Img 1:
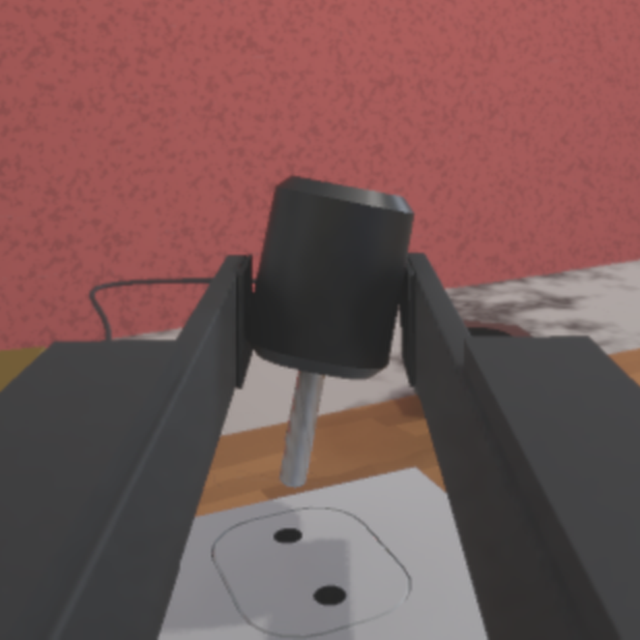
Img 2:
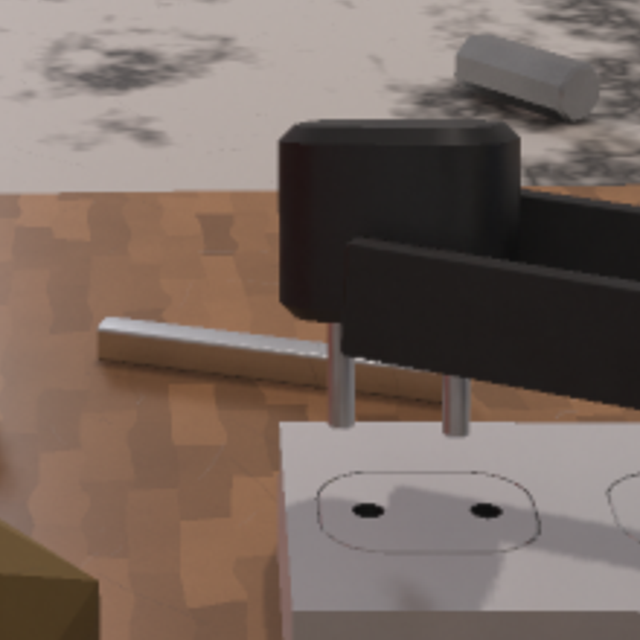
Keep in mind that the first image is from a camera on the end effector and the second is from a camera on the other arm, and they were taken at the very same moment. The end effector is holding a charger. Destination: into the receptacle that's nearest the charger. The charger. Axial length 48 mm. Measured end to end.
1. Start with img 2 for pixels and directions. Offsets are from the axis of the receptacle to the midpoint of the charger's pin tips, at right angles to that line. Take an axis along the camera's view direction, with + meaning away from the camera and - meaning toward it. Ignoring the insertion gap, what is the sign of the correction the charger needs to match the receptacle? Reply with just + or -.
+
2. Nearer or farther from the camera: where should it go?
farther
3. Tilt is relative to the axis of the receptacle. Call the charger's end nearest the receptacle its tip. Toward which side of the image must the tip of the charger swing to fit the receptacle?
Left
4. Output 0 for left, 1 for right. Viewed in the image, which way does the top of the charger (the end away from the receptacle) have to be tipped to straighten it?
1
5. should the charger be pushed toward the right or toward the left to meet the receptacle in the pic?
toward the right
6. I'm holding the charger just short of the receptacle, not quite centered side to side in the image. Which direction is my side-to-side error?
Leftward.
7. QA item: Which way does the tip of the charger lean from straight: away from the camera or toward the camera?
The tip leans 13° toward the camera.
